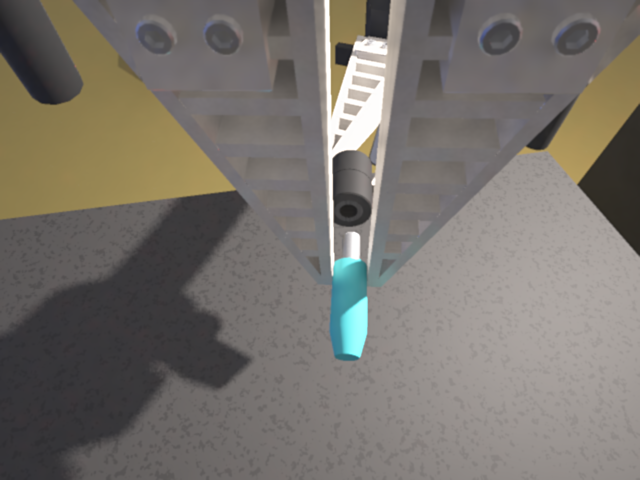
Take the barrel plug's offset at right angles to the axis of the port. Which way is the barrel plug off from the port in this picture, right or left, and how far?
Right, 1 mm
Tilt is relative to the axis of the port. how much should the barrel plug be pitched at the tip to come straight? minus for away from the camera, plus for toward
-10°
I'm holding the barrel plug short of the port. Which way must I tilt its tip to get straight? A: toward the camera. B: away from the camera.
B
